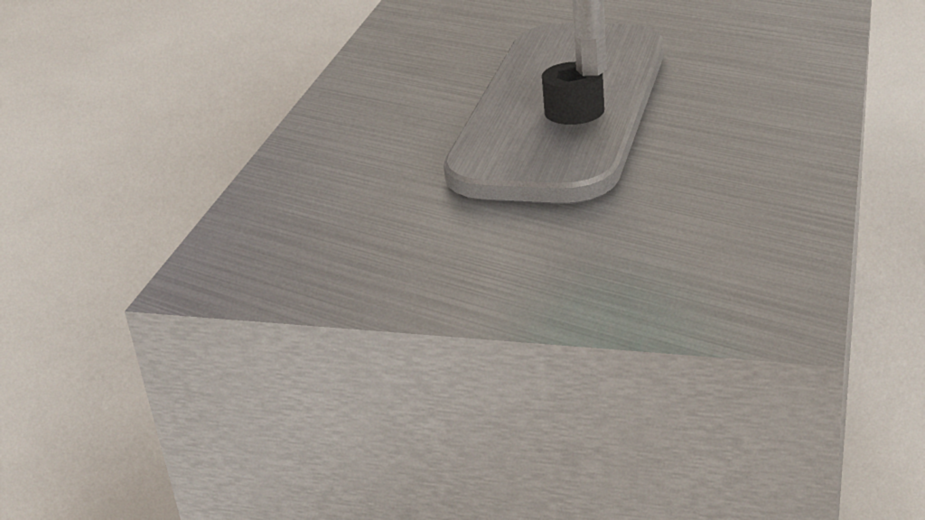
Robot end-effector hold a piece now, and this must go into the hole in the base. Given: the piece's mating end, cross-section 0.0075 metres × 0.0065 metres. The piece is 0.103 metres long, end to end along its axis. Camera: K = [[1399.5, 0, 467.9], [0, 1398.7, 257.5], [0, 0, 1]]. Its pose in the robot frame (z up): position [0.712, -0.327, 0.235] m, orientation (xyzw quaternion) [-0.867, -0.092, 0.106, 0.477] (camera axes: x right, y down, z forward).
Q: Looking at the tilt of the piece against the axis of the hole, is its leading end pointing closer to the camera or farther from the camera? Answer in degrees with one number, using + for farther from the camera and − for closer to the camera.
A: 0
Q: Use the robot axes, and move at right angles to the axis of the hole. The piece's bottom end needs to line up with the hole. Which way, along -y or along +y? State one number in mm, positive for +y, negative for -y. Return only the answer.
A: -1.4
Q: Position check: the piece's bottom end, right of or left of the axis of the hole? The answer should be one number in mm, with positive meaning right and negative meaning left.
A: 4.8
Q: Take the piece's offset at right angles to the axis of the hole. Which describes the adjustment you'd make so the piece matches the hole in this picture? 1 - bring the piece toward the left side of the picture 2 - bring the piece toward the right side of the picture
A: 1
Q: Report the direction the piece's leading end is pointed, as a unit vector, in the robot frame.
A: [0.00, 0.00, -1.00]
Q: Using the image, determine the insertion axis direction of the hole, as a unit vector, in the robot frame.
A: [0.00, 0.00, -1.00]
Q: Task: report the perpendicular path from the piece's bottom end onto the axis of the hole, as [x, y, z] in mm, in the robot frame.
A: [-4.6, -1.4, 0.0]
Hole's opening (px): (572, 74)
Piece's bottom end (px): (591, 71)
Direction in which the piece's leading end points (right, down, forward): [0.10, 0.85, 0.52]
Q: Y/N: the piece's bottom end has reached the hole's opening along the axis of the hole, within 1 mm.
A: Yes
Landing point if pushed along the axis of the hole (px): (591, 72)
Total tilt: 0 degrees
